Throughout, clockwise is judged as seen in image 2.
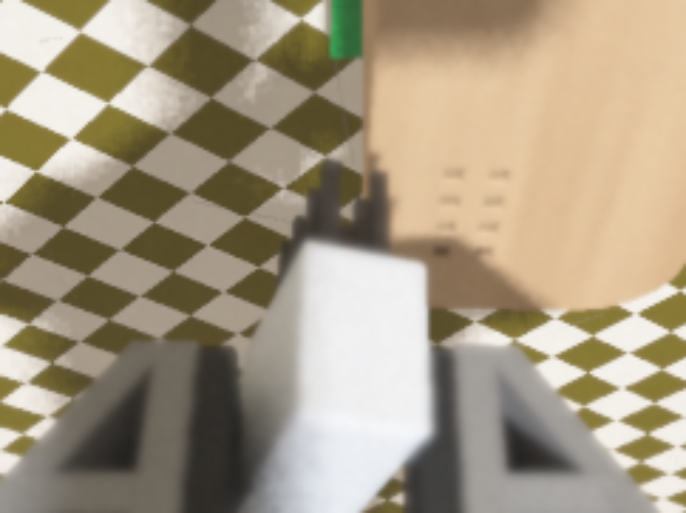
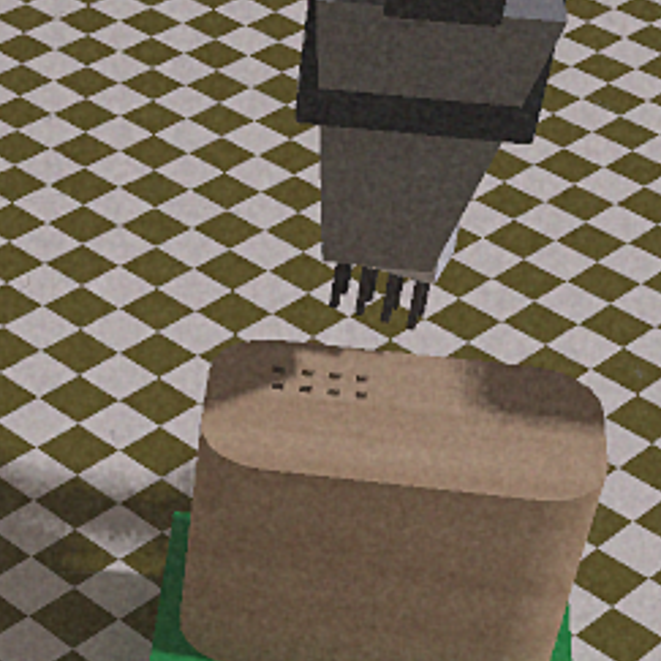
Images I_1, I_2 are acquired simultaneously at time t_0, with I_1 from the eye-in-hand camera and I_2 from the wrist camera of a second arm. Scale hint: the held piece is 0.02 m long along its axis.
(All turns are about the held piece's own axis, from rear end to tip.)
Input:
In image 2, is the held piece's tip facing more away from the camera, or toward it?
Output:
Away
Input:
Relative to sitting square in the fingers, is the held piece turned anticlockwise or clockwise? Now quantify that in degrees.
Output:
Clockwise, 17 degrees
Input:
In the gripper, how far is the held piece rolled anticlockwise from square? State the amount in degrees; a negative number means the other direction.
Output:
-17
